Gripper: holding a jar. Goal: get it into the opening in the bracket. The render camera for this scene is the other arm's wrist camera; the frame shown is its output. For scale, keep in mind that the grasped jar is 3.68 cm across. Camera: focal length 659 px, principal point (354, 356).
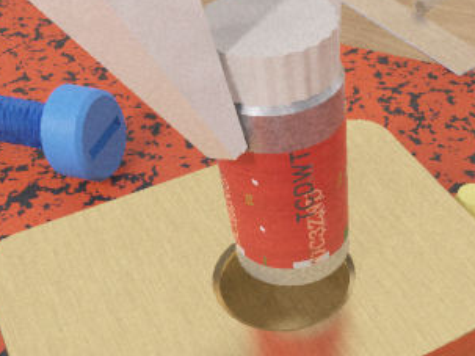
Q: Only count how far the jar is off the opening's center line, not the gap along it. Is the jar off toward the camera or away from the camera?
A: away from the camera

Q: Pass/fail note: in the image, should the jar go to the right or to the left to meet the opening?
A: To the left

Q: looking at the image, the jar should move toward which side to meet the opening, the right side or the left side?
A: the left side

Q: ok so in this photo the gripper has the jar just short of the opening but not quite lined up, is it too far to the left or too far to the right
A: too far to the right

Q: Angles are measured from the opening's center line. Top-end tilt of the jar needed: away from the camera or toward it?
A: The top end needs tilting 2° toward the camera.

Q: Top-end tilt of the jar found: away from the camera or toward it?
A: The top end is tilted 2° away from the camera.
